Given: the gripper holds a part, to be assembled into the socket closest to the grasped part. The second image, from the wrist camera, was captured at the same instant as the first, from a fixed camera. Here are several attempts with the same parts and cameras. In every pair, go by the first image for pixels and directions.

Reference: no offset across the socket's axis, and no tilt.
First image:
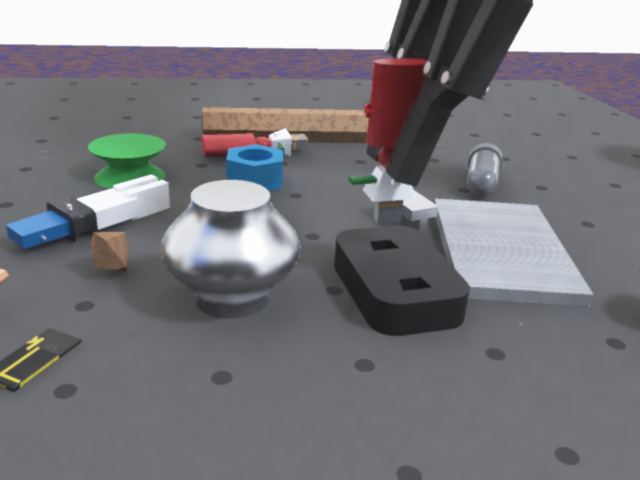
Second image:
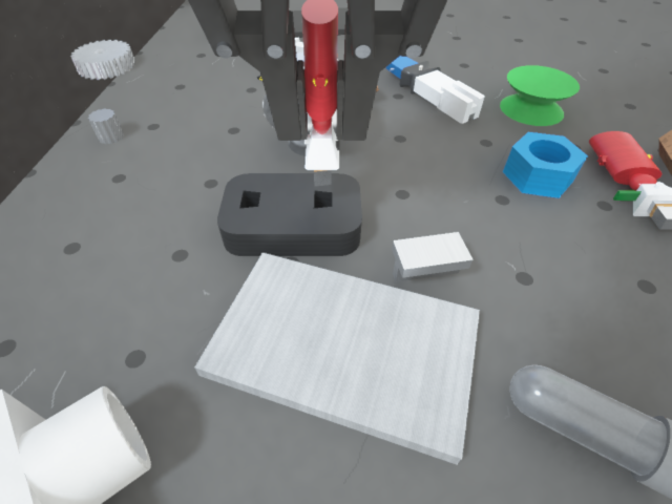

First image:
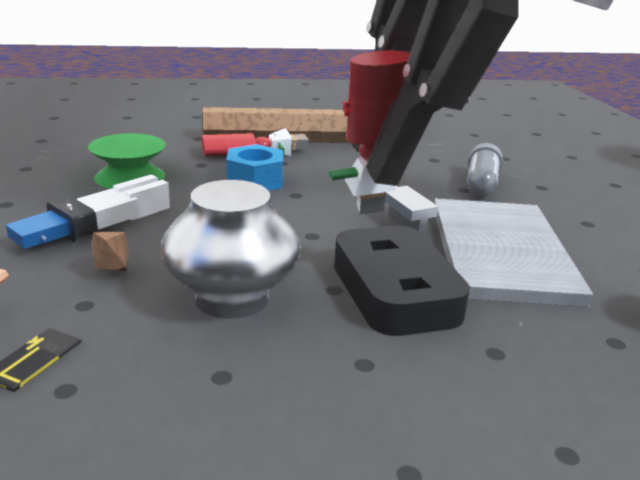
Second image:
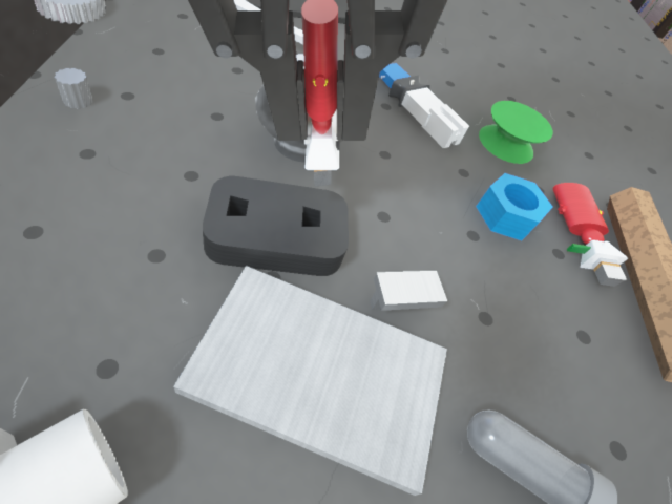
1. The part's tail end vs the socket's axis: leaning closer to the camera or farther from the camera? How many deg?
Closer, 13°

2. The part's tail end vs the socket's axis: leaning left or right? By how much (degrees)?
0°

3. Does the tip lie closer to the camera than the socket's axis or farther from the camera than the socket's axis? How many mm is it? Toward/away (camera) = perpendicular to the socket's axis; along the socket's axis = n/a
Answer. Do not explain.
Closer, 1.4 mm

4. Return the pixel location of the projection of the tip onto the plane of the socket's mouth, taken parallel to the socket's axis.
(365, 244)

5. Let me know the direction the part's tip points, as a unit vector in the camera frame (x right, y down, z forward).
[-0.02, 0.77, 0.64]
